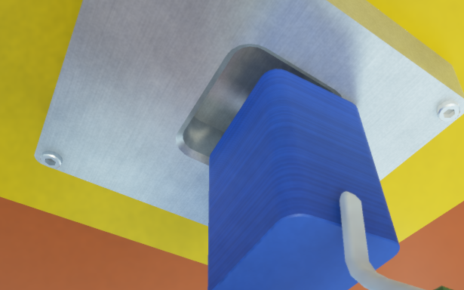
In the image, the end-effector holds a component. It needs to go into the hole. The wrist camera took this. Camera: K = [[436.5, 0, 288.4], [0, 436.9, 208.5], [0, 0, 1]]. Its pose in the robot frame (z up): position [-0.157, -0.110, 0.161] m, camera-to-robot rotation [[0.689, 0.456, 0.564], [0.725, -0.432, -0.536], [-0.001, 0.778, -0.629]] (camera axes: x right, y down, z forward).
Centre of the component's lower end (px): (281, 136)
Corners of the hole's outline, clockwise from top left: (243, 42), (346, 103), (266, 187), (175, 146)
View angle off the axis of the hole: 40.5 degrees
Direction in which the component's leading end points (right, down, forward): [-0.10, -0.79, 0.61]
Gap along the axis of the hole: 2.5 mm
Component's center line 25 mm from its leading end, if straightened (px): (280, 195)
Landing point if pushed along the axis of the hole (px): (281, 131)
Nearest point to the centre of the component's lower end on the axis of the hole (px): (256, 131)
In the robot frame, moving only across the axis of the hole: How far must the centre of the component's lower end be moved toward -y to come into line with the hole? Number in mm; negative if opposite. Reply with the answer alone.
4.1
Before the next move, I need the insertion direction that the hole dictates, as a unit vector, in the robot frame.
[0.00, 0.00, -1.00]
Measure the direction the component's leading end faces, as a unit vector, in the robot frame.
[-0.09, -0.06, -0.99]
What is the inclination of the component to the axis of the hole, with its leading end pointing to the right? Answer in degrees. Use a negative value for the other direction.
-6.0
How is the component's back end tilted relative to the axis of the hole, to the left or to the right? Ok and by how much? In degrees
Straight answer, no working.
6.0 degrees right
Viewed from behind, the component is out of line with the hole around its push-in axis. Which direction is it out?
Counterclockwise
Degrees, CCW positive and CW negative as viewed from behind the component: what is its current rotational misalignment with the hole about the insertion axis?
2.0°
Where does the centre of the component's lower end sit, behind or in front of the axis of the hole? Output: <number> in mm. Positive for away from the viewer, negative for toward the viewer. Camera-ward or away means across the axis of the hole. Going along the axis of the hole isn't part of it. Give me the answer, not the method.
1.8
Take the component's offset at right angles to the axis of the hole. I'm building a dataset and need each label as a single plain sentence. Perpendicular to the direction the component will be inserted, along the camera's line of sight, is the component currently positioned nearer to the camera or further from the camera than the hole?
It is positioned further from the camera.
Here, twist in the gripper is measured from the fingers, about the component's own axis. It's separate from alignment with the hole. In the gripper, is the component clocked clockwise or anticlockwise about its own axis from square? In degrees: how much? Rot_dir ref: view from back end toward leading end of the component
0.1 degrees clockwise
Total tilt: 6.1 degrees
